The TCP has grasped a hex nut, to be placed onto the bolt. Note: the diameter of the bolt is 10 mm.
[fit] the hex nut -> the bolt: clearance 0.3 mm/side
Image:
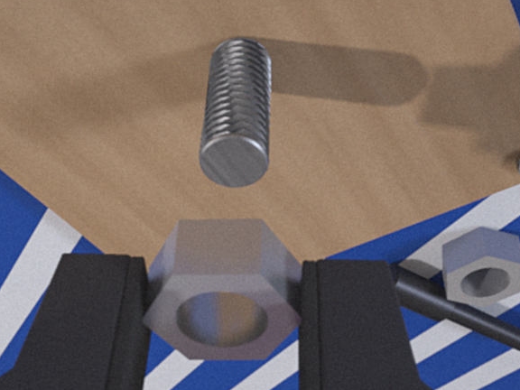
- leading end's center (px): (225, 264)
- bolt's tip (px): (233, 164)
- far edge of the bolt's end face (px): (231, 188)
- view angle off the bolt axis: 42°
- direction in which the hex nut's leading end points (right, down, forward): [0.03, -0.78, 0.62]
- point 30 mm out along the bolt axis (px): (220, 346)
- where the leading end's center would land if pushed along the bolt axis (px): (233, 158)
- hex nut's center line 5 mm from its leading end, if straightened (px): (222, 297)
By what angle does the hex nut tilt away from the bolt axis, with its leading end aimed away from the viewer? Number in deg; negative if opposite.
+2
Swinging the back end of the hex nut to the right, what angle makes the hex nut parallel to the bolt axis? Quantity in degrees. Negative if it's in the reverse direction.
-1
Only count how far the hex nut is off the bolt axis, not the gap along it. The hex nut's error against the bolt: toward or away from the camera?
Toward
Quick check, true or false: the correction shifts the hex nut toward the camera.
False
